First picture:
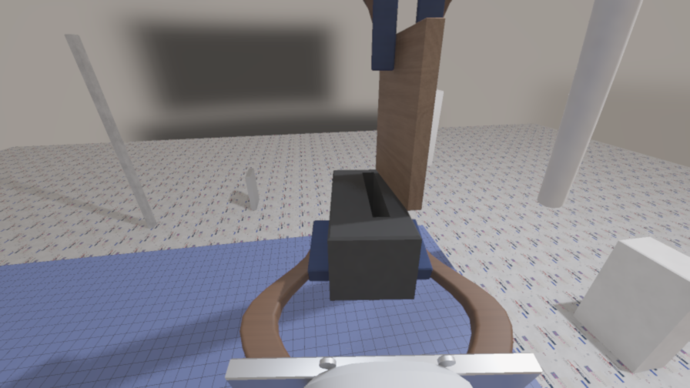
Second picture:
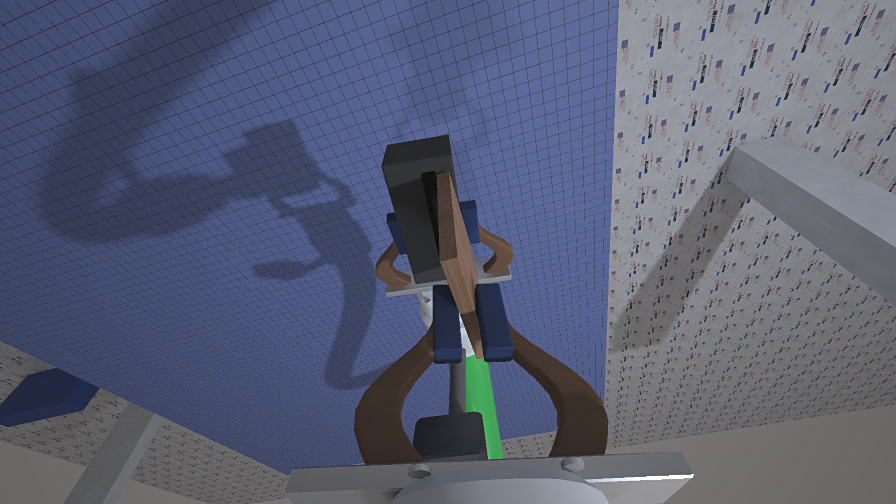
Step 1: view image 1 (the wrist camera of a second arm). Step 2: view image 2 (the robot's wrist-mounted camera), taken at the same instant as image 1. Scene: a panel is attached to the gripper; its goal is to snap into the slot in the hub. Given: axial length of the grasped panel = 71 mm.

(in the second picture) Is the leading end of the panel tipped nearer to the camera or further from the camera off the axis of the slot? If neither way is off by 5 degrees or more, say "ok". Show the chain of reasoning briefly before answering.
If it were straight, the panel would be seen about 32° from end-on
It's seen about 32° from end-on
Its tail end leans 32 - 32 = 0°
So: ok
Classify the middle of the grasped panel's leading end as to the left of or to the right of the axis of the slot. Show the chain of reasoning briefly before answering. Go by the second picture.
Leading end at (457, 220), slot at (437, 221)
Gap along the axis ≈ 2.5 mm
Pushed straight in, it lands at (457, 217)
Its miss has a component of 19.5 px to the right
Scale that way ≈ 1.76 px/mm
Offset = 19.5 / 1.76 = 11.1 mm
So: right
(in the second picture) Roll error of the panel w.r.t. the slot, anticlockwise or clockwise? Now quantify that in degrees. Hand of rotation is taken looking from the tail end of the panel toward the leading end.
anticlockwise, 7 degrees
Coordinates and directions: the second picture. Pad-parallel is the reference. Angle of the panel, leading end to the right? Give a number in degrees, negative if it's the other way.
0
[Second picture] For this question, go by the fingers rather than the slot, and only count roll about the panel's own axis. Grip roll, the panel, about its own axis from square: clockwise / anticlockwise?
anticlockwise
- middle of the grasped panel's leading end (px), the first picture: (394, 185)
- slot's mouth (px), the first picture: (373, 190)
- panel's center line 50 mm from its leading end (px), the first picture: (401, 85)
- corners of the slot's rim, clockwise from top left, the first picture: (362, 172), (374, 172), (390, 217), (372, 217)
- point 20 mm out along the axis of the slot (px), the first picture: (374, 154)
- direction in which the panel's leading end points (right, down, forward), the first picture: [0.01, 0.91, 0.40]
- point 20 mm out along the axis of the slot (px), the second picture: (438, 241)
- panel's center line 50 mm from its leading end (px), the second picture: (464, 280)
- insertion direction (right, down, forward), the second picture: [-0.04, -0.61, 0.79]
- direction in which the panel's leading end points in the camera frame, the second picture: [-0.04, -0.61, 0.79]
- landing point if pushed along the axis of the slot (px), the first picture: (393, 190)
